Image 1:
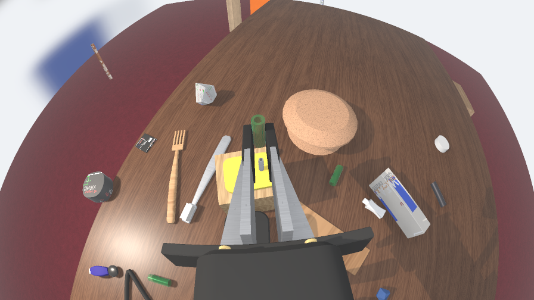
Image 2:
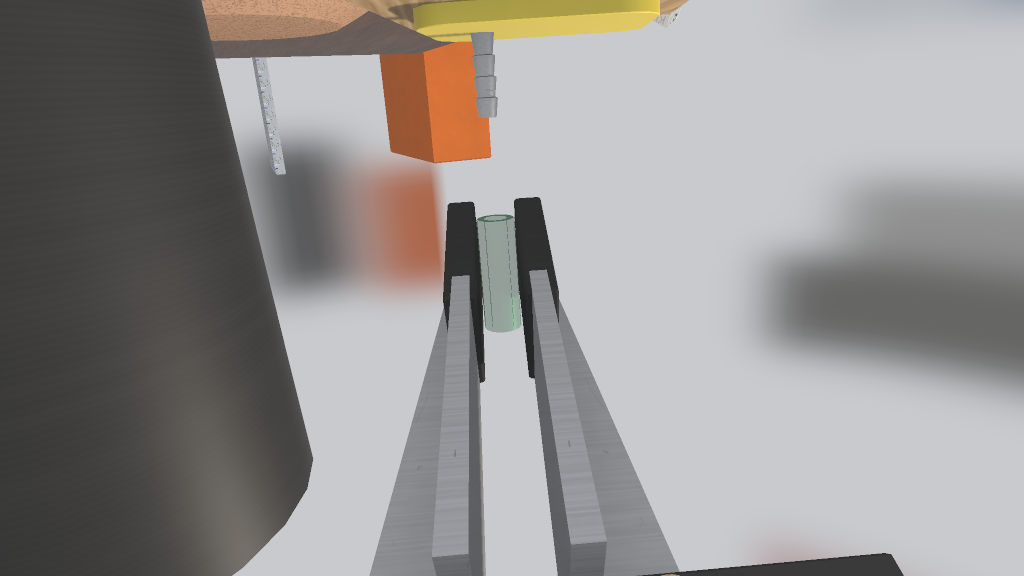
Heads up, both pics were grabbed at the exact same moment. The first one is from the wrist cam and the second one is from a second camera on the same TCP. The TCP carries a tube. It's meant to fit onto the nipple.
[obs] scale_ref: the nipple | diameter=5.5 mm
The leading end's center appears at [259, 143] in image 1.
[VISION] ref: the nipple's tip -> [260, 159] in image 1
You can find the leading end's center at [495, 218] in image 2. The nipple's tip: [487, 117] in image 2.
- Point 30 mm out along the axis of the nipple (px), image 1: [259, 141]
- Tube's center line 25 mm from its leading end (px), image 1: [258, 124]
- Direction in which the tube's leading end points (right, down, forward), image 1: [0.01, 0.53, 0.85]
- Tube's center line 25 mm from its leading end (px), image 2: [502, 308]
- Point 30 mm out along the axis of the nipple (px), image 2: [496, 237]
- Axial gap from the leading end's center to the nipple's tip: 25.2 mm
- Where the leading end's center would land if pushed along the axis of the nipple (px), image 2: [488, 117]
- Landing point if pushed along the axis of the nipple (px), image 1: [260, 158]
